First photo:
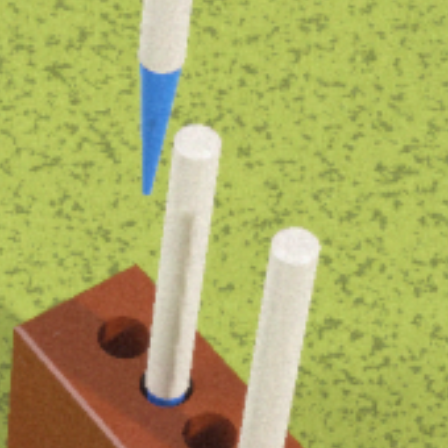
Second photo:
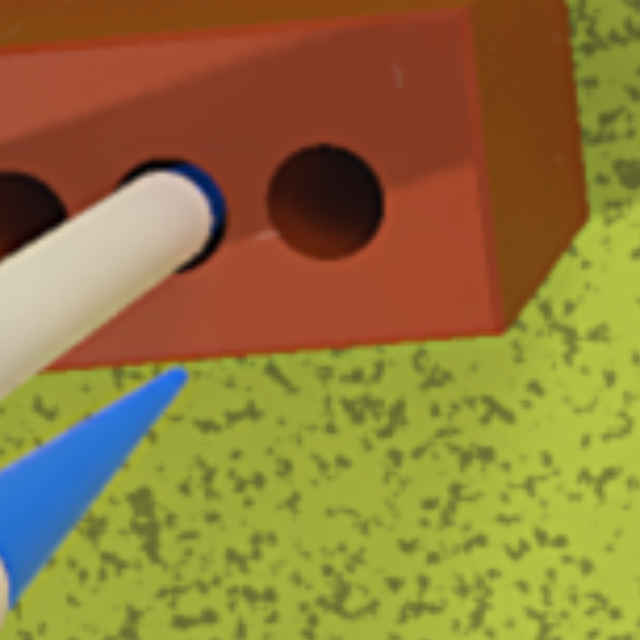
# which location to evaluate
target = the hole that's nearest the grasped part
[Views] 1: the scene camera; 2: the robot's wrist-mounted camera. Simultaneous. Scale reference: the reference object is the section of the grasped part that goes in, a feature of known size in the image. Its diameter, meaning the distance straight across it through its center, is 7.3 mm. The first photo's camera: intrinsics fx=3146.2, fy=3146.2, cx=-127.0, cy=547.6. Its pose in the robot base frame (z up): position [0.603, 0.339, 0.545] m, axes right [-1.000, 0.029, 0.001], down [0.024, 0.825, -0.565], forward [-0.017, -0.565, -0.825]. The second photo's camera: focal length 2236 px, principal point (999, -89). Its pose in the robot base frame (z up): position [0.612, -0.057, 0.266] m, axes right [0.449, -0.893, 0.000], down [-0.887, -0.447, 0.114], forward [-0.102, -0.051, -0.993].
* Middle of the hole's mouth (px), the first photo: (124, 337)
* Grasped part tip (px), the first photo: (146, 192)
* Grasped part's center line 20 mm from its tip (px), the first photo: (155, 116)
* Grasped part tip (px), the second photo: (177, 377)
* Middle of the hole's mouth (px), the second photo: (325, 202)
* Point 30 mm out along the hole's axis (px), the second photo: (201, 304)
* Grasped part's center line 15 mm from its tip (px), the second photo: (88, 456)
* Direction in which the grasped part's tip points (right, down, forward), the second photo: [0.00, -0.11, 0.99]
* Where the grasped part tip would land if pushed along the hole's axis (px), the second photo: (342, 232)
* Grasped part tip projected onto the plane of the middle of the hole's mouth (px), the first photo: (131, 327)
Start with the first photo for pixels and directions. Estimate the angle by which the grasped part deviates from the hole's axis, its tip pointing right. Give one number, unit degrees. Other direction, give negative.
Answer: 0
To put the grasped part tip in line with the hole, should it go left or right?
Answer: Left
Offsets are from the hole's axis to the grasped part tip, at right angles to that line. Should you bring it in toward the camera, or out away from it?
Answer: In toward the camera
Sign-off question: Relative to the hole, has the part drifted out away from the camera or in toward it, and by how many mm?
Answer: Out away from the camera, 3 mm
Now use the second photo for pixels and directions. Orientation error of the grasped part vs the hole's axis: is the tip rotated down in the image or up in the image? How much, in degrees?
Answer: 0°
